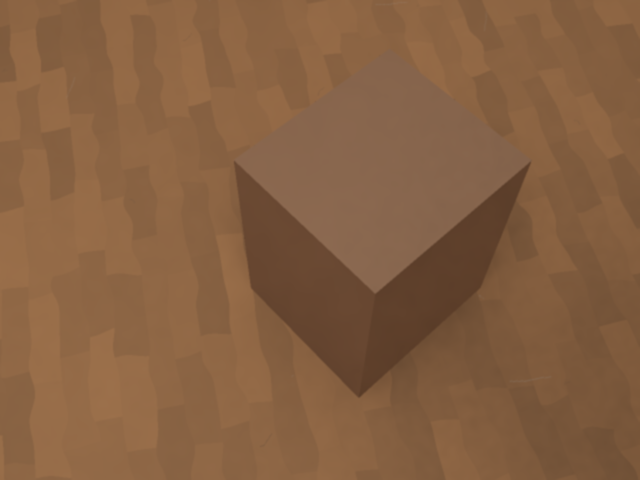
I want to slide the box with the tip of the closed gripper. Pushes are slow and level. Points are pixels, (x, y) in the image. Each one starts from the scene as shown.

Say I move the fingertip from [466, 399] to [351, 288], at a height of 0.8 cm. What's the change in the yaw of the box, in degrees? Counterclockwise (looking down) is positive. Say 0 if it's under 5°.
-20

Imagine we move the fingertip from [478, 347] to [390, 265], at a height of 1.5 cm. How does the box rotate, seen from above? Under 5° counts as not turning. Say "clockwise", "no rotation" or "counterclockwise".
counterclockwise

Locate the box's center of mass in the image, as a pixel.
[373, 232]

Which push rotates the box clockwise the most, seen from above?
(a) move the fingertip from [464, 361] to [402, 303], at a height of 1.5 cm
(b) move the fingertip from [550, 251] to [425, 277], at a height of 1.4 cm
(b)

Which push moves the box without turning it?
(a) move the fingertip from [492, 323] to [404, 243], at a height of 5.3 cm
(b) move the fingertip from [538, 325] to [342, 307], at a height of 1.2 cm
(a)
